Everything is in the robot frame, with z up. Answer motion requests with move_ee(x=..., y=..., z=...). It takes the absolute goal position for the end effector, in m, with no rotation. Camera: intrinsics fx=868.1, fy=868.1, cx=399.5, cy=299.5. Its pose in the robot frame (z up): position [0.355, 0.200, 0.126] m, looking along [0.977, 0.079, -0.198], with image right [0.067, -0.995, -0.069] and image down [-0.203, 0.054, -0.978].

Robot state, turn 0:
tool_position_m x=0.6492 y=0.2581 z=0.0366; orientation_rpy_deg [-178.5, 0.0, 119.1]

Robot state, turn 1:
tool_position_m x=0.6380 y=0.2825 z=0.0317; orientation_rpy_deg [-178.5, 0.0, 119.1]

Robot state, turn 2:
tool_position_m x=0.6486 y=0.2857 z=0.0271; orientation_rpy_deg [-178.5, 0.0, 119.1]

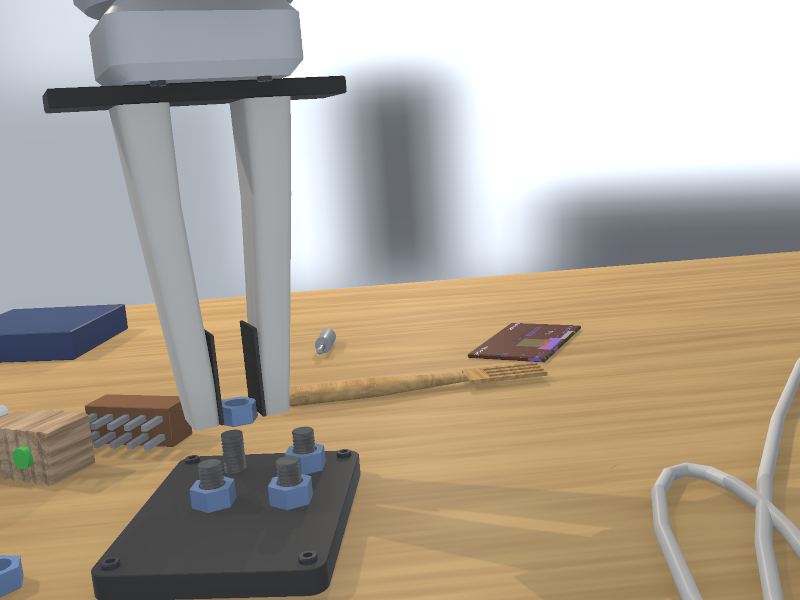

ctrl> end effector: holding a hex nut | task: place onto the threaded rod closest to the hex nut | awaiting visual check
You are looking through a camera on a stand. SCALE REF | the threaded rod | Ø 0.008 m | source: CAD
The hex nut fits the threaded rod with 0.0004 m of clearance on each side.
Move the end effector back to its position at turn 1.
move_ee(x=0.6380, y=0.2825, z=0.0317)

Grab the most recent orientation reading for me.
[-178.5, 0.0, 119.1]

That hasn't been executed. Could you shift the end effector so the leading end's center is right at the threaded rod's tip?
move_ee(x=0.6431, y=0.2870, z=0.0244)
